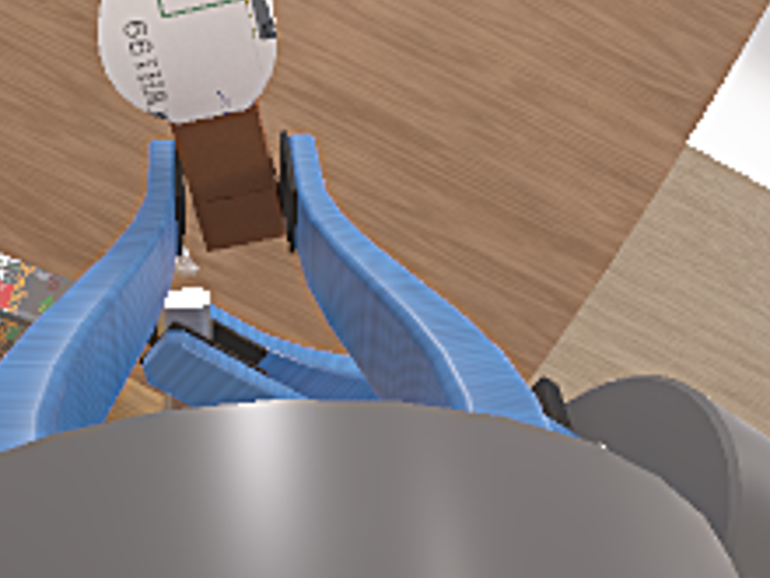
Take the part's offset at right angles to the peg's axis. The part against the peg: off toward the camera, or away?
away

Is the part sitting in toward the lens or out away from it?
out

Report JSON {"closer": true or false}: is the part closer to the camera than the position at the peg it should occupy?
{"closer": false}

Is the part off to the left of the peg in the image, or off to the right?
It's off to the right.

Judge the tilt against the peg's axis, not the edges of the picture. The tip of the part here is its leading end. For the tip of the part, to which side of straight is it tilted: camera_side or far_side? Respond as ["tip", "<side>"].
["tip", "camera_side"]

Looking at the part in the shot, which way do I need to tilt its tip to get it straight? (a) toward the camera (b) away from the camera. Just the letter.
b

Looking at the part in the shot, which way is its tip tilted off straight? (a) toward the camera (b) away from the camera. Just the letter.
a

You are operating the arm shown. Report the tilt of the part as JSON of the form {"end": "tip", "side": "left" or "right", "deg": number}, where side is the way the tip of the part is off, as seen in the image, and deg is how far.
{"end": "tip", "side": "right", "deg": 12.1}
